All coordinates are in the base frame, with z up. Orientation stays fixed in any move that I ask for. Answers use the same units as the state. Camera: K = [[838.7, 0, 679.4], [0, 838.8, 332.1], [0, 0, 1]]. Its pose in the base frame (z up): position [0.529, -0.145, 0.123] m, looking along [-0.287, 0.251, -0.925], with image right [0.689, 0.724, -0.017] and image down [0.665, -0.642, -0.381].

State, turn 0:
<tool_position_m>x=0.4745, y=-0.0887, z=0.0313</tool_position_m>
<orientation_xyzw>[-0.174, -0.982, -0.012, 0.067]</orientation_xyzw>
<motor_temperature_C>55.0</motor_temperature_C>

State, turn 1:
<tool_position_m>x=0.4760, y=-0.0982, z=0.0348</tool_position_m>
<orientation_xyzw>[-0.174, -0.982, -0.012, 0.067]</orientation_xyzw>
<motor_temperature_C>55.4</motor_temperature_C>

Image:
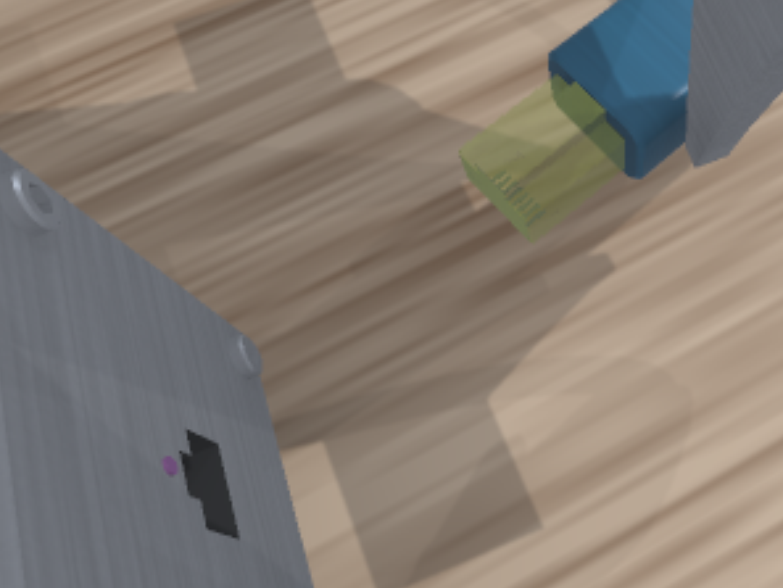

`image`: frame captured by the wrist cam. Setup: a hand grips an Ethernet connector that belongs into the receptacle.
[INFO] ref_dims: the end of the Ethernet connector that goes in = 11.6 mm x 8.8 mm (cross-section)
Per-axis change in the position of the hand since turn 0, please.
x=0.0015, y=-0.0095, z=0.0035
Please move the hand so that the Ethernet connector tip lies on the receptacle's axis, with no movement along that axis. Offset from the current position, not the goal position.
x=0.0153, y=-0.0056, z=-0.0081
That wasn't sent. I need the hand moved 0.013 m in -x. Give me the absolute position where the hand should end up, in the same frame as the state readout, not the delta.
x=0.4630, y=-0.0982, z=0.0348
